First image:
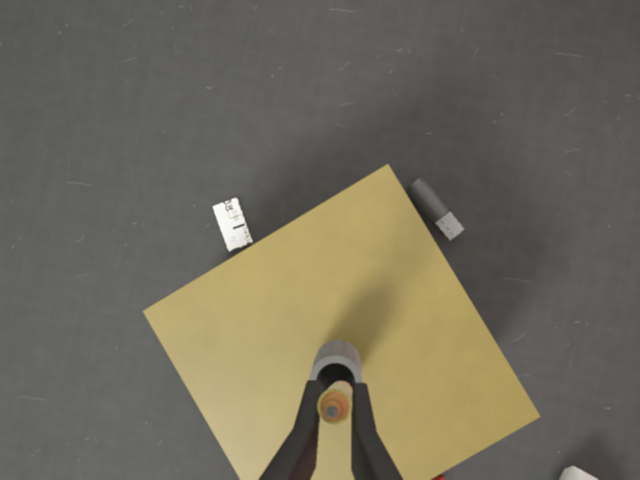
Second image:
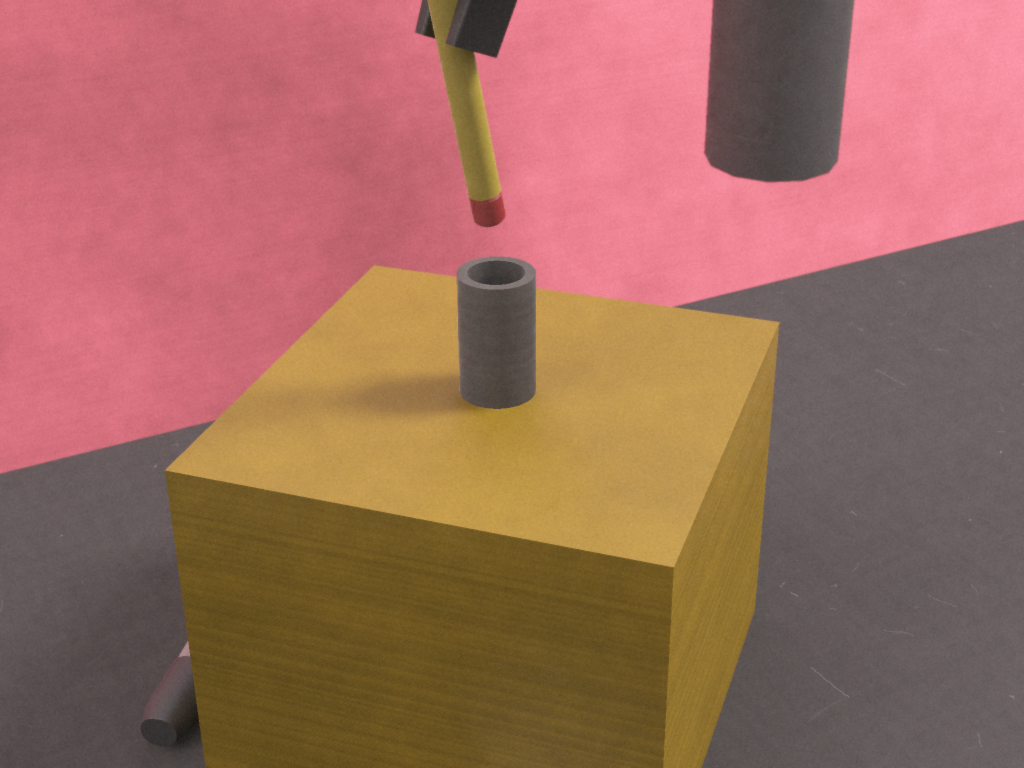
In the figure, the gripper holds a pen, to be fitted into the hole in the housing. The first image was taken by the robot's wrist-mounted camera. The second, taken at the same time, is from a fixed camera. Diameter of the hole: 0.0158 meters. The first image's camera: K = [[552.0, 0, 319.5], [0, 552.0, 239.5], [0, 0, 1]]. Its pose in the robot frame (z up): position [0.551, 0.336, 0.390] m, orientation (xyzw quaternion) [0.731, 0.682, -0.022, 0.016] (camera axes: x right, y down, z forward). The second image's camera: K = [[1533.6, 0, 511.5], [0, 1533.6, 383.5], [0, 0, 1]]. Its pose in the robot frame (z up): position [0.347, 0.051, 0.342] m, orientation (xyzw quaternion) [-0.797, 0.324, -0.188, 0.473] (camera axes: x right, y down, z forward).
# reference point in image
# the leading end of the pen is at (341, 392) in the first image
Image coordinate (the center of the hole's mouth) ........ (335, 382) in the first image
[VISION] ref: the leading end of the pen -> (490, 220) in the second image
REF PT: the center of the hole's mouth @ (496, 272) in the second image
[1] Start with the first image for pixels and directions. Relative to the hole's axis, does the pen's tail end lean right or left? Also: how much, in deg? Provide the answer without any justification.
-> left, 1 degree
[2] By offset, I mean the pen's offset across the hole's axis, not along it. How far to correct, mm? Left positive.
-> 2.5 mm
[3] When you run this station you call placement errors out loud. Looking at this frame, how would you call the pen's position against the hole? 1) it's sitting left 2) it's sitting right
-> 2
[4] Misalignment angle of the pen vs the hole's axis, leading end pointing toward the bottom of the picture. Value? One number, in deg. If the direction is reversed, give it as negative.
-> 12
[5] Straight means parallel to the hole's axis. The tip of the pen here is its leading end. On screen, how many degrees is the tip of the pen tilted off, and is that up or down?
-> 12°, down
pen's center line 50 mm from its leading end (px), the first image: (336, 401)
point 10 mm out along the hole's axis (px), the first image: (334, 389)
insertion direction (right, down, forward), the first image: [0.05, 0.01, 1.00]
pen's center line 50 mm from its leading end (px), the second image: (455, 49)
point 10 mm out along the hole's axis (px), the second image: (495, 238)
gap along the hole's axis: 14.4 mm
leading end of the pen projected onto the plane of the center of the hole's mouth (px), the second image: (491, 269)
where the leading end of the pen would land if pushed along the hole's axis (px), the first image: (341, 383)
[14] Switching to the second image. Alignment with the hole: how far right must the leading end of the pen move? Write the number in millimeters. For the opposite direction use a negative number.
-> 1.4
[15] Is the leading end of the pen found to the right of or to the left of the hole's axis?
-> left
